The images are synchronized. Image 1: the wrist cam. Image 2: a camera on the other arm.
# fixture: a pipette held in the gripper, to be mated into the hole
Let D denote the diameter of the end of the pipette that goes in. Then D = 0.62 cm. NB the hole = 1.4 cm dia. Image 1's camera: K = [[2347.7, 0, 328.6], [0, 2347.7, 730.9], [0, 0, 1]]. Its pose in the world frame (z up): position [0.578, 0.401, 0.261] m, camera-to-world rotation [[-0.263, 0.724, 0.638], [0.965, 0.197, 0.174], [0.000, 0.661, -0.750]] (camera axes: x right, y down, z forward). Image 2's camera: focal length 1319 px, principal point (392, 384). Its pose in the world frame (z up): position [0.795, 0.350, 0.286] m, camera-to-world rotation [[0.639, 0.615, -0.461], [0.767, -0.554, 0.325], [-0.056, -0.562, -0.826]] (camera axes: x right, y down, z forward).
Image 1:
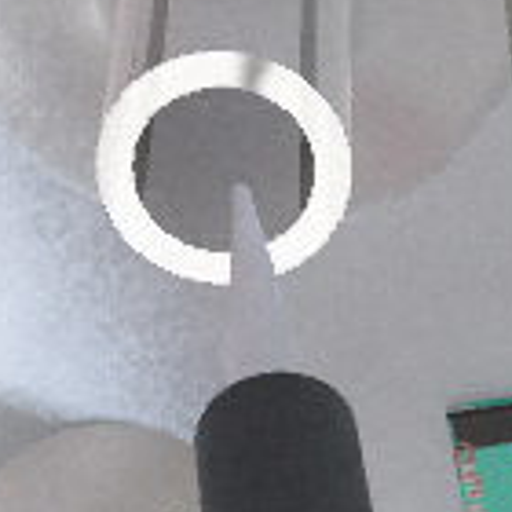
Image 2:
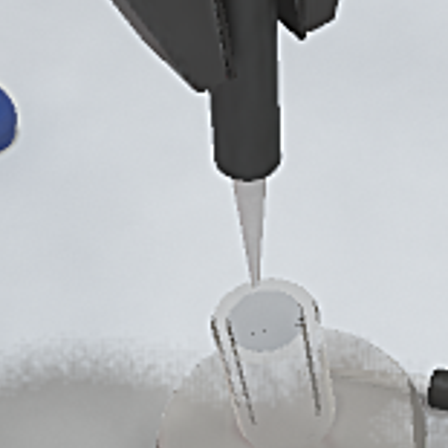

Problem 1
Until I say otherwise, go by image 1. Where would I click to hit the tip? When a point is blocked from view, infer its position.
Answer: (240, 189)

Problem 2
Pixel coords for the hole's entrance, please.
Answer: (223, 171)

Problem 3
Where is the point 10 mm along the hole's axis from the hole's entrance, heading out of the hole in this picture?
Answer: (219, 237)

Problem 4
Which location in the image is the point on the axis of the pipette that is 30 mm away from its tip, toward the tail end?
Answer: (275, 436)

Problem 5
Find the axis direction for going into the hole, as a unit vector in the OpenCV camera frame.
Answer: [0.00, -0.66, 0.75]

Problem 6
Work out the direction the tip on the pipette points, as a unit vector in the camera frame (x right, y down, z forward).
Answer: [-0.10, -0.69, 0.71]

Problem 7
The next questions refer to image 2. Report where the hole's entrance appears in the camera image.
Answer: (265, 320)

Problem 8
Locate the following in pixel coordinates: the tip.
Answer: (255, 285)

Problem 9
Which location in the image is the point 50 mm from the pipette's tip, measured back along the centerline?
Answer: (242, 58)

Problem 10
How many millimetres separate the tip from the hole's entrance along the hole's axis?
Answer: 7.0 mm

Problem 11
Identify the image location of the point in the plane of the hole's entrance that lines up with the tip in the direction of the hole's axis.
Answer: (260, 309)

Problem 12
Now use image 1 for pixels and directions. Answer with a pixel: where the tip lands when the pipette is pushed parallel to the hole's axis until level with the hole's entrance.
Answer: (243, 144)

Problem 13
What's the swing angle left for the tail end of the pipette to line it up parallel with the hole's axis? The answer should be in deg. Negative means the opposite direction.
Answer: 6

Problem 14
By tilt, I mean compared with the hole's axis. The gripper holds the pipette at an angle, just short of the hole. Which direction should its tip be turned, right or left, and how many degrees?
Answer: Right, 6 degrees

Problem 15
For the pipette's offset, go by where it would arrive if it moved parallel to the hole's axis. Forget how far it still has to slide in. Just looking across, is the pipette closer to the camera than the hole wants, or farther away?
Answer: closer

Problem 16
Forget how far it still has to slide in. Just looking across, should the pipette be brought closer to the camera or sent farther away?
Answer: farther away

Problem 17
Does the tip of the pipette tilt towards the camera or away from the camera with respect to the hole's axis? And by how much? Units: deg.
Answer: towards, 2°

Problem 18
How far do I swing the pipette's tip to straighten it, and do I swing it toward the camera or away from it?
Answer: 2°, away from the camera
